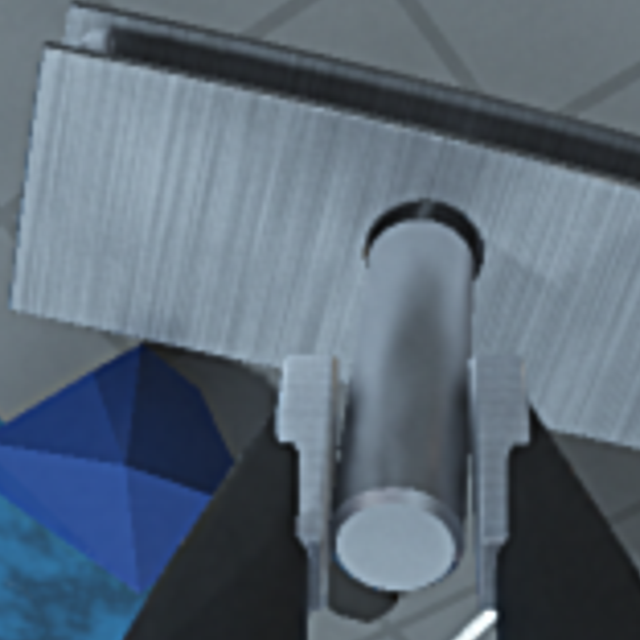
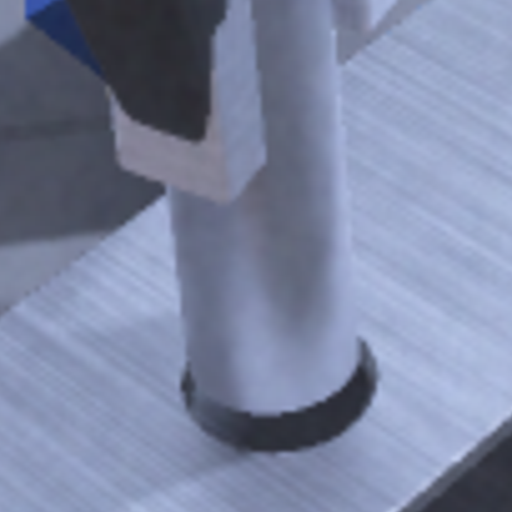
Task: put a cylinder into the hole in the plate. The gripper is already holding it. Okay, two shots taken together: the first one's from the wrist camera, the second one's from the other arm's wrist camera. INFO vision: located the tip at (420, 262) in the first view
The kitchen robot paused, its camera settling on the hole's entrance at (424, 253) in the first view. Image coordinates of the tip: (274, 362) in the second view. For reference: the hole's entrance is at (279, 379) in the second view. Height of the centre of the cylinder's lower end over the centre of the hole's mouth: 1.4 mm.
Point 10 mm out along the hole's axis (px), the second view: (271, 303)
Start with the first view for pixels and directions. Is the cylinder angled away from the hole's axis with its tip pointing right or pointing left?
Right
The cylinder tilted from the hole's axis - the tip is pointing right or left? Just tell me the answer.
Right
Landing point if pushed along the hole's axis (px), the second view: (275, 373)
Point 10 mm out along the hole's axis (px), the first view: (424, 288)
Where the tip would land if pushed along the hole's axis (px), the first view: (420, 257)
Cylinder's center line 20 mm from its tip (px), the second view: (257, 195)
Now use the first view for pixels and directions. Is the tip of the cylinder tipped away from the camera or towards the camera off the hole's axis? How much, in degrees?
Towards, 1.8°
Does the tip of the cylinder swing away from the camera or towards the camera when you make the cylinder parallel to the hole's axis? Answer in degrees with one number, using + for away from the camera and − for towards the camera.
1.8
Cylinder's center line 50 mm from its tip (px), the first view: (400, 486)
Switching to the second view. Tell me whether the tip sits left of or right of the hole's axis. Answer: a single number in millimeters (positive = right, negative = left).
-0.3
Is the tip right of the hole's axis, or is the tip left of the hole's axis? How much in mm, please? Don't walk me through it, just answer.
Left, 0.3 mm
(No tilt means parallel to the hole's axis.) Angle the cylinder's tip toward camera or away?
away
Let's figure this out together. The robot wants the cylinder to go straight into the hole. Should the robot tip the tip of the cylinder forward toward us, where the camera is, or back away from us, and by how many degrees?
Back away from us, 3.5 degrees.
